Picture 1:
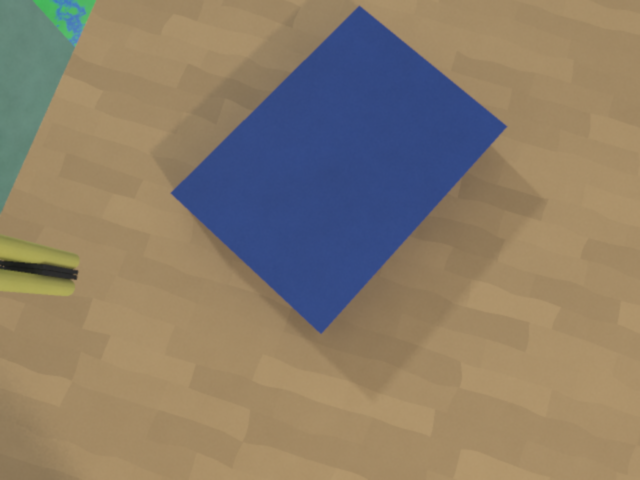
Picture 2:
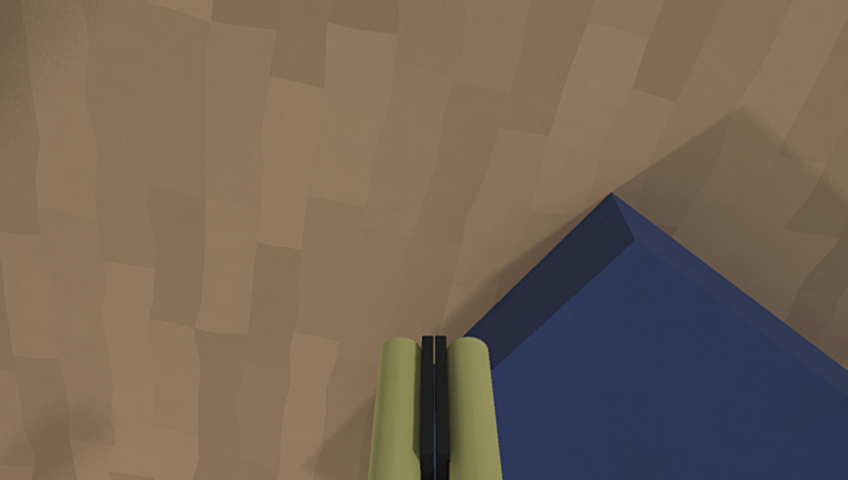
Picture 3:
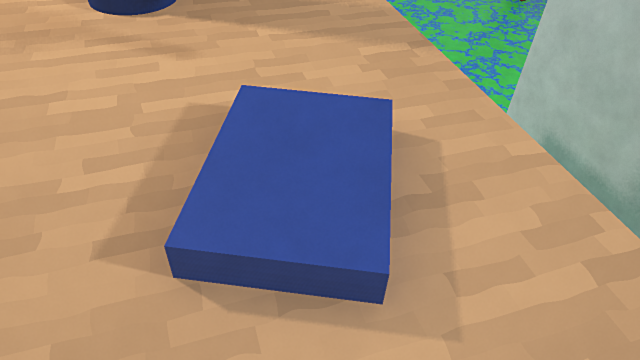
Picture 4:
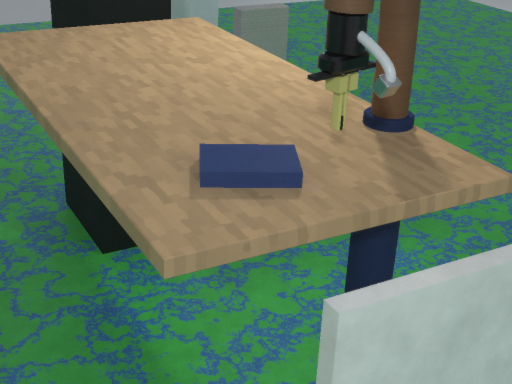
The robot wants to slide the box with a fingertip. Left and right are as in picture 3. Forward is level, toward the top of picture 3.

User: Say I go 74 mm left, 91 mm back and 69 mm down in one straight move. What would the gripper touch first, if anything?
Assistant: The box
